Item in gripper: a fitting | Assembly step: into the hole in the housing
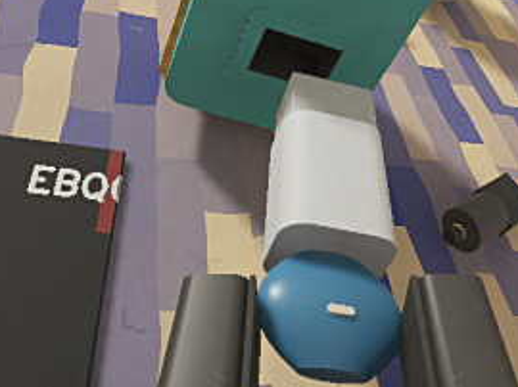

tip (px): (323, 100)
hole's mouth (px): (294, 60)
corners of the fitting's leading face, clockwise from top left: (294, 72), (369, 89), (350, 126), (279, 110)
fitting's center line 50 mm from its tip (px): (331, 343)
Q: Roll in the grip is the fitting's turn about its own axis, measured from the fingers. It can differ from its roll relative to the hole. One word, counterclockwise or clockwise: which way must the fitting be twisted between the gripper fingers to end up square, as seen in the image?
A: counterclockwise
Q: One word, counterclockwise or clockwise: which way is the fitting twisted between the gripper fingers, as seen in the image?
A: clockwise
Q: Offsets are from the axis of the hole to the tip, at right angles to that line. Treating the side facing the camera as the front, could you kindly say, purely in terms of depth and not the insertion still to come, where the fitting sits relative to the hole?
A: Behind it
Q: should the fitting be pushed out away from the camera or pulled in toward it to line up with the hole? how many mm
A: pulled in toward the camera, 2.6 mm
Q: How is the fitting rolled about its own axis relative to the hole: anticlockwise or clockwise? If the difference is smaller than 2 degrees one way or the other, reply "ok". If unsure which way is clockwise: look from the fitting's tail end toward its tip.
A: anticlockwise
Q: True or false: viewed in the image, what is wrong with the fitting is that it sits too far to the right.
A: True
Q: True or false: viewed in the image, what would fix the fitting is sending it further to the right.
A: False
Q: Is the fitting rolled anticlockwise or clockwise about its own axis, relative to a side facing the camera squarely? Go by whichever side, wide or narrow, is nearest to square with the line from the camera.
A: clockwise
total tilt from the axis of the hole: 1 degree
